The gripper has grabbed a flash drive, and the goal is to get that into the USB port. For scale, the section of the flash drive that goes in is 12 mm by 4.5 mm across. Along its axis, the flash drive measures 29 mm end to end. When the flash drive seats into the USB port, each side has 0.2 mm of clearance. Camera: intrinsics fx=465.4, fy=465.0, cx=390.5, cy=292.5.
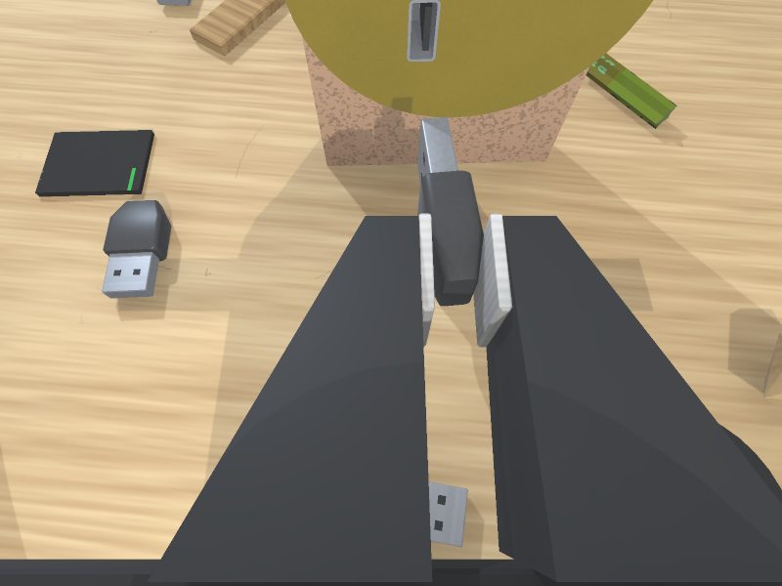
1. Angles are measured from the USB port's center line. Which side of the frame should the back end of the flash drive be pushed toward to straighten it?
Left
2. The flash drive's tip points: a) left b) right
a
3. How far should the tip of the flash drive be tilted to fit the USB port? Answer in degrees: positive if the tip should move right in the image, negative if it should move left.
+4°
